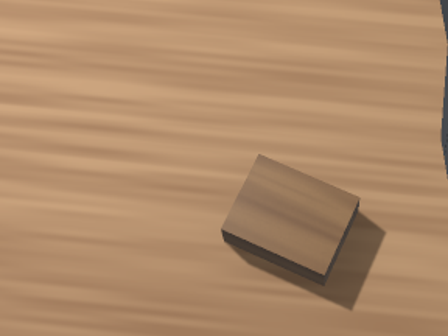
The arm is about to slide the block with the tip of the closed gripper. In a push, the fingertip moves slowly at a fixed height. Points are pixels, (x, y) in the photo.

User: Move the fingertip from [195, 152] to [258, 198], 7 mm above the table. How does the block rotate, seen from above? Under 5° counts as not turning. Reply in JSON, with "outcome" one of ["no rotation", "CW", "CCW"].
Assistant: {"outcome": "no rotation"}

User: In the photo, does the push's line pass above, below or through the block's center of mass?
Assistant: Through it

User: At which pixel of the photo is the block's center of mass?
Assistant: [291, 219]

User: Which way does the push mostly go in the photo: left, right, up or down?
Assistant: right
